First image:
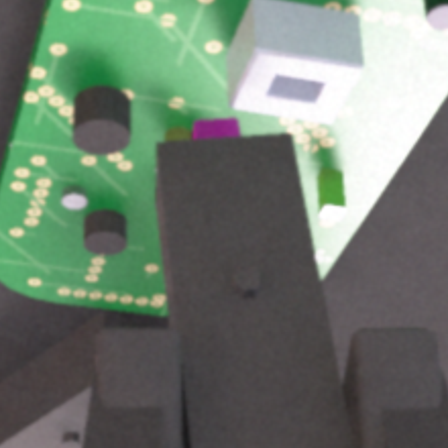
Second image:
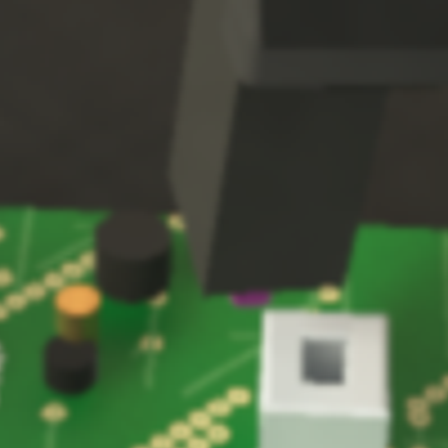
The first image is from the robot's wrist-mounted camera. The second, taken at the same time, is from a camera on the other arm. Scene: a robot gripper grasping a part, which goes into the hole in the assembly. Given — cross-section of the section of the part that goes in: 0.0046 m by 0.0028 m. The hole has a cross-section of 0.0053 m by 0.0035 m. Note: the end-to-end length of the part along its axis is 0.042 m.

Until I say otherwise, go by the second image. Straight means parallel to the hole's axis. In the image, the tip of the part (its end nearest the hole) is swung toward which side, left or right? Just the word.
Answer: left

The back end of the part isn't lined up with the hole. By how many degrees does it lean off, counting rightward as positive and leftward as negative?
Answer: +5.3°

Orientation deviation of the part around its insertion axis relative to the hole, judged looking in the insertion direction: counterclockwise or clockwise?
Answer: counterclockwise

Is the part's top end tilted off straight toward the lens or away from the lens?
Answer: Toward the lens, 3.7 degrees.

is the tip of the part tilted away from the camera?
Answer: yes

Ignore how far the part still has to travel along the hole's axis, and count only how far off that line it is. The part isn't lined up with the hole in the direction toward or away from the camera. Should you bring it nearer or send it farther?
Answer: Nearer

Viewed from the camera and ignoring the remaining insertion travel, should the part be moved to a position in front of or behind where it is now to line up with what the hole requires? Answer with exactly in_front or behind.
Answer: in_front

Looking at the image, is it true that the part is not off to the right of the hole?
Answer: Yes
